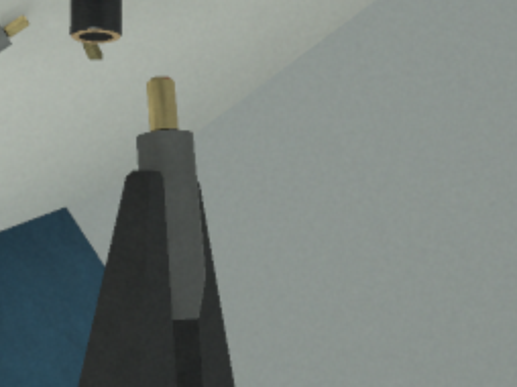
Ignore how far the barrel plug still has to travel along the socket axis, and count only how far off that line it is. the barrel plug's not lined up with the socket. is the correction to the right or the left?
to the left

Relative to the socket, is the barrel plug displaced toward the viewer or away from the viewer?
Away from the viewer

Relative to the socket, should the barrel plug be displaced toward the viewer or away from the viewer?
Toward the viewer

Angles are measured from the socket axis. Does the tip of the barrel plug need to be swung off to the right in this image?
Yes.

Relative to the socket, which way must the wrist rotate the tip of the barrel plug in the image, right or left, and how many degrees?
Right, 3.6 degrees
